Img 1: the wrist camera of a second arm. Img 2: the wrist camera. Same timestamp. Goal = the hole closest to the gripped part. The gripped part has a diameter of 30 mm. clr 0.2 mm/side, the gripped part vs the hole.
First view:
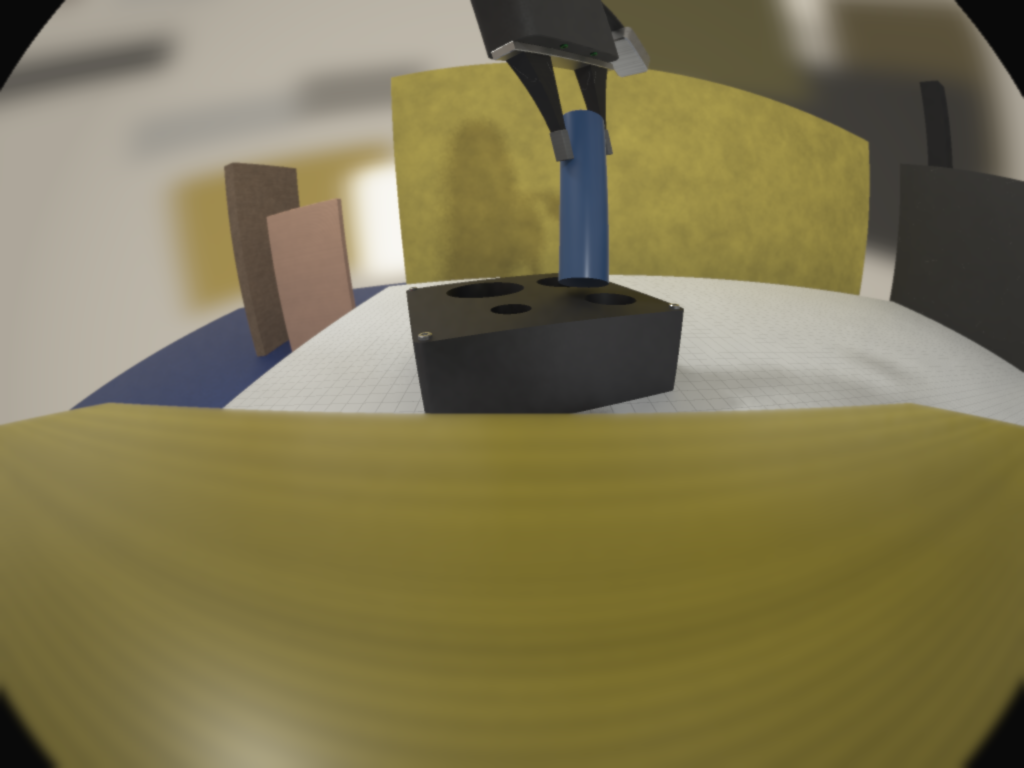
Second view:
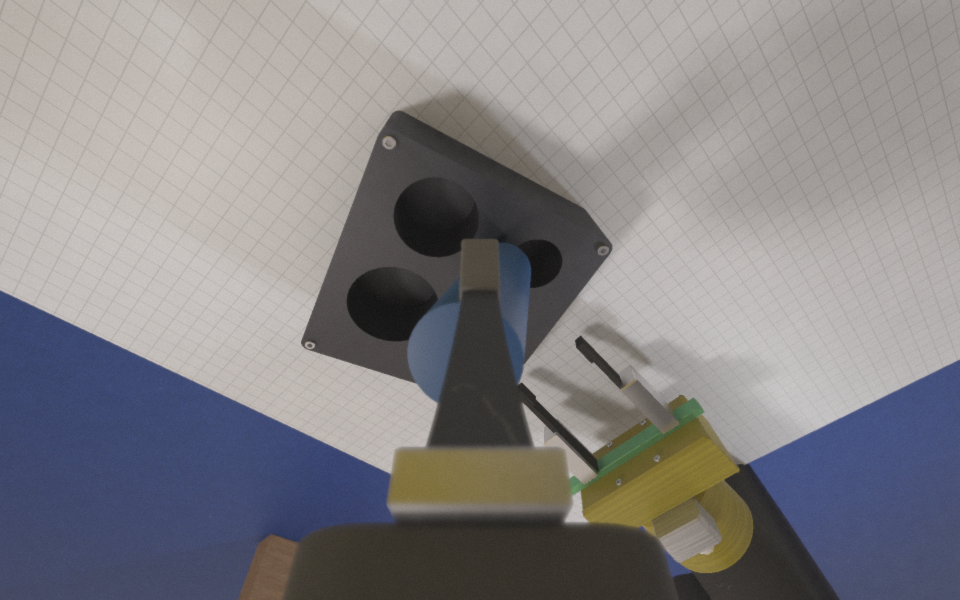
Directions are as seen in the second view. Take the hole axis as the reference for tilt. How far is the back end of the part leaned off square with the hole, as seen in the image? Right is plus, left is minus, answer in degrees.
-5°

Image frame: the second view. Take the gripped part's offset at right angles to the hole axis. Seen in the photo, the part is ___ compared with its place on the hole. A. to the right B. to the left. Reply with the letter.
B

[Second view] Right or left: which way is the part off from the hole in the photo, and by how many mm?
Left, 17.6 mm

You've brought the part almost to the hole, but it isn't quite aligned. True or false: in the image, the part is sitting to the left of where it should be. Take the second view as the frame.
True

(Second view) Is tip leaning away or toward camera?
away

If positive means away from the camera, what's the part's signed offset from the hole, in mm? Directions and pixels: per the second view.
-6.1 mm
